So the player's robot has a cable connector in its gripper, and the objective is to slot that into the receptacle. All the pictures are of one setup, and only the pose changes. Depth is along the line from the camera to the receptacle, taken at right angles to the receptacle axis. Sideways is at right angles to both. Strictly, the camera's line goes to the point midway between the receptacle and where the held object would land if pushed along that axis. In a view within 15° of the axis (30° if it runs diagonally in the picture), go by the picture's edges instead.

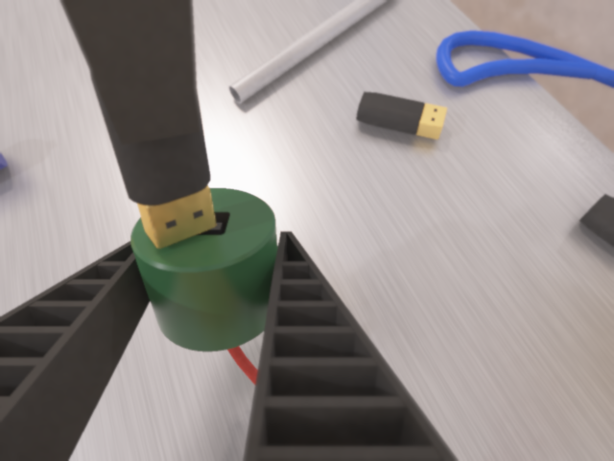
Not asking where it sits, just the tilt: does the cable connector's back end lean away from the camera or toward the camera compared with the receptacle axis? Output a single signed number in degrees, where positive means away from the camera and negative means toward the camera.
0
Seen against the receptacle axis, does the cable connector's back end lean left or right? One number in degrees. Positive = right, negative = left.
0
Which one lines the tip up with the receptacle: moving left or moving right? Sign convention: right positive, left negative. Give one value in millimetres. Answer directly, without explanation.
3.4
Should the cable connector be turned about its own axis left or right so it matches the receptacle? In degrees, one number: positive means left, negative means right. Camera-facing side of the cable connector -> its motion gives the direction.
37
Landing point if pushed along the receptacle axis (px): [181, 232]
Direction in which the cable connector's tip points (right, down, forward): [0.00, 0.81, 0.59]

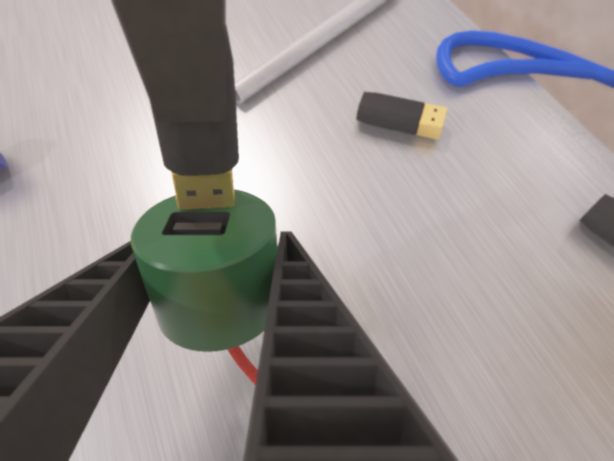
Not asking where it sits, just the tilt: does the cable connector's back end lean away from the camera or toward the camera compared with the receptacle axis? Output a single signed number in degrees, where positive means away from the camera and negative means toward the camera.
-7
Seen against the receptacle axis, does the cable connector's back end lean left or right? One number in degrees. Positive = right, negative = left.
2
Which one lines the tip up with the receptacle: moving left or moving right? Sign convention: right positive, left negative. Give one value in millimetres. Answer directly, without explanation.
-3.2
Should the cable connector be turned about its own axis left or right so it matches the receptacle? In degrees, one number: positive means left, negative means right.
10
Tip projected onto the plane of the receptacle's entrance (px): [207, 201]
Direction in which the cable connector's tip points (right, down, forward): [-0.07, 0.73, 0.68]

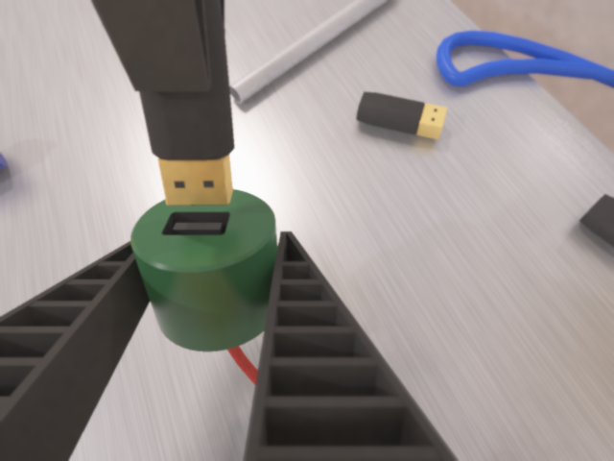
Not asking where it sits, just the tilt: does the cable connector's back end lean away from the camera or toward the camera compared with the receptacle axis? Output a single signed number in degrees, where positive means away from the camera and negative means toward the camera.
5
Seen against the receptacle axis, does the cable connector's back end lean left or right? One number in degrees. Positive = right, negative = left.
2
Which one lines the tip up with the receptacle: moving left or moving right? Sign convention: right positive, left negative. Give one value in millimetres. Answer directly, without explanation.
-1.9
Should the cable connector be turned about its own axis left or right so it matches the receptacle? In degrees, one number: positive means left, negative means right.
2
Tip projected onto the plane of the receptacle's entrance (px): [205, 220]
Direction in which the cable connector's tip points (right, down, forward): [-0.01, 0.86, 0.52]

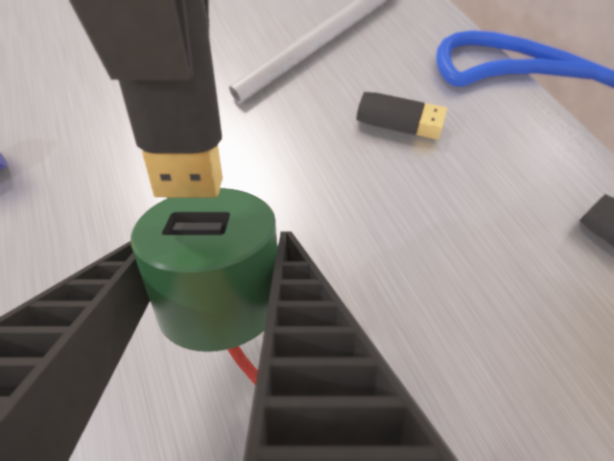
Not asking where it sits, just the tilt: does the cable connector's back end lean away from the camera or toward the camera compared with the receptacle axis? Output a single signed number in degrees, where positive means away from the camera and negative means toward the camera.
0
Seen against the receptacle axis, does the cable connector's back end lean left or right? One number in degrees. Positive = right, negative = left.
0
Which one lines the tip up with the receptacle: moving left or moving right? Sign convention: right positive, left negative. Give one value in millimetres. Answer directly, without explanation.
0.0
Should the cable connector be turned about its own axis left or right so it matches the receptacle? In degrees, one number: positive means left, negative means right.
0
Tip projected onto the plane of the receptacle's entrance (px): [197, 223]
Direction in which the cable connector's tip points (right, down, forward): [0.00, 0.81, 0.59]

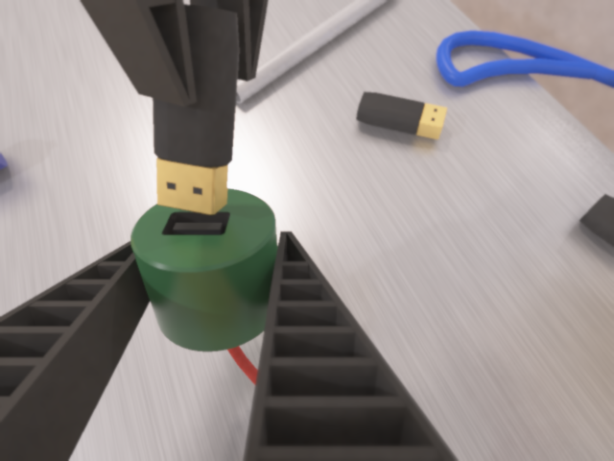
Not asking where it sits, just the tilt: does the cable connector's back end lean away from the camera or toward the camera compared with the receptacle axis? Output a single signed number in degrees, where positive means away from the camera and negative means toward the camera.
10
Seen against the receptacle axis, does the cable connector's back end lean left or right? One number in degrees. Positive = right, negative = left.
11
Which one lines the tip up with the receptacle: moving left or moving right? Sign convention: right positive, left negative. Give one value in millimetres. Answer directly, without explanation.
0.1
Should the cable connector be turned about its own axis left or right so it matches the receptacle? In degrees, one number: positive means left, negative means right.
-11
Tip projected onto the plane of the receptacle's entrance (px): [195, 218]
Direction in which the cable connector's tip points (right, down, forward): [-0.13, 0.91, 0.38]

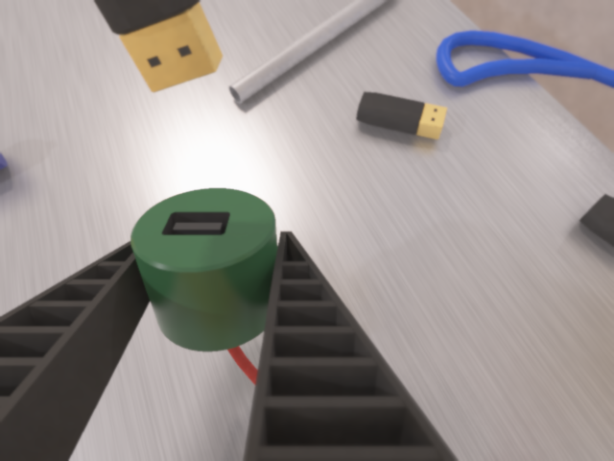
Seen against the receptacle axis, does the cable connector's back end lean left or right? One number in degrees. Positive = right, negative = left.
-18
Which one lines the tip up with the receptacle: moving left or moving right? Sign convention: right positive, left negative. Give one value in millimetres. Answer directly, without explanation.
-3.6
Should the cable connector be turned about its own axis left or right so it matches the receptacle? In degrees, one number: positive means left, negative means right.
0
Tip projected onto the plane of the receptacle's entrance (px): [212, 214]
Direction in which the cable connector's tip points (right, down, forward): [0.30, 0.71, 0.64]
